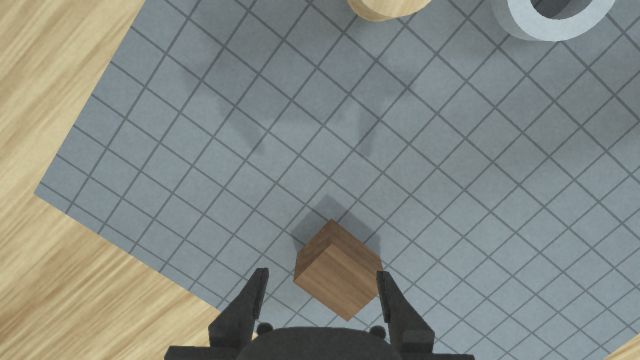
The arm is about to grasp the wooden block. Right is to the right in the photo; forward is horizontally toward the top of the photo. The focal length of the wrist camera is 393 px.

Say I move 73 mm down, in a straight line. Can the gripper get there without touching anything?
No.

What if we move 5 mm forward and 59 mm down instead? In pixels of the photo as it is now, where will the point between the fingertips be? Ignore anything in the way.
(323, 208)

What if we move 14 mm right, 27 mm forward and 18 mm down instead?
(353, 202)
